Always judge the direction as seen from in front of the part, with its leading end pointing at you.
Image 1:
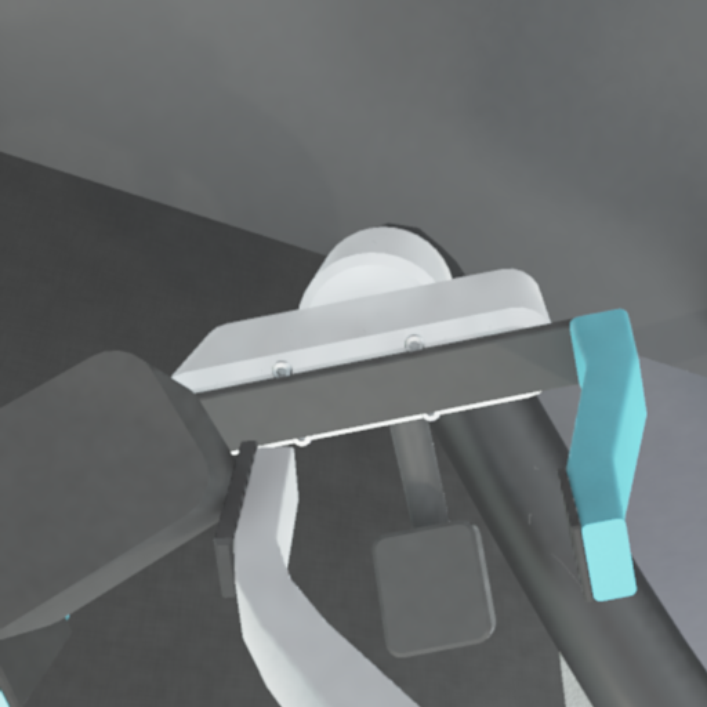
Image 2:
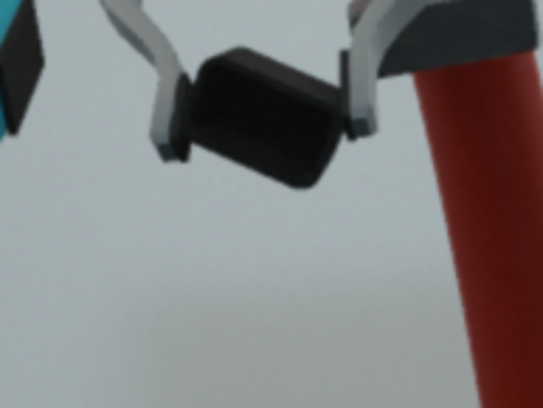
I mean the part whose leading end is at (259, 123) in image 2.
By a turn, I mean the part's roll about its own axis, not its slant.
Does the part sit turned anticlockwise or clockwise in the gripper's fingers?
Clockwise
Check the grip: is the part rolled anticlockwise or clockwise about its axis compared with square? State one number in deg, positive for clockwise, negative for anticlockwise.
31
